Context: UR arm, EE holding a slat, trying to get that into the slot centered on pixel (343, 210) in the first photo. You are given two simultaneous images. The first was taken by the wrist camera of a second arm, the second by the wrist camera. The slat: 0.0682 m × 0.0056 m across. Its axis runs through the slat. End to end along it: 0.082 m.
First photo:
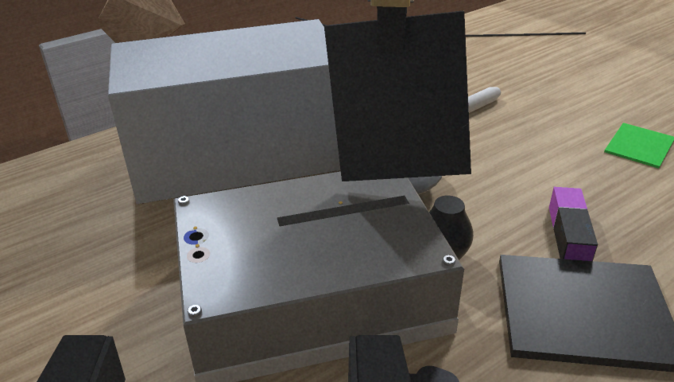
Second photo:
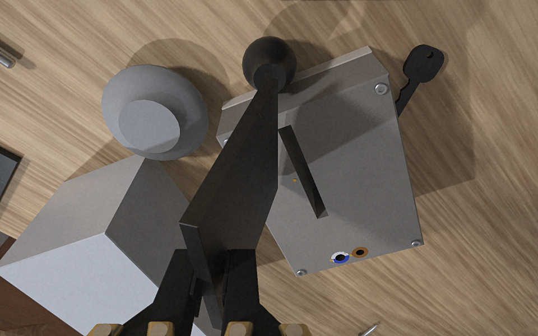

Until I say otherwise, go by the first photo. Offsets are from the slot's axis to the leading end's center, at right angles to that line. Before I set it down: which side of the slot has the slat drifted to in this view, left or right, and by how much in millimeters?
Right, 32.1 millimeters
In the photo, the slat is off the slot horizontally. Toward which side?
The right side
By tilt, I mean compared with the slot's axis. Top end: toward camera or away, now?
away
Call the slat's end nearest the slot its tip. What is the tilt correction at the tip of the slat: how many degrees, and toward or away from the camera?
17° away from the camera
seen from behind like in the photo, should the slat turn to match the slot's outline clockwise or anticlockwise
anticlockwise
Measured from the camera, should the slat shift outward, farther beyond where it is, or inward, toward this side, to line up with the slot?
Inward
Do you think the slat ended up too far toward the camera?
No
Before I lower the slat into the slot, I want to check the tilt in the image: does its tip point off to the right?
Yes
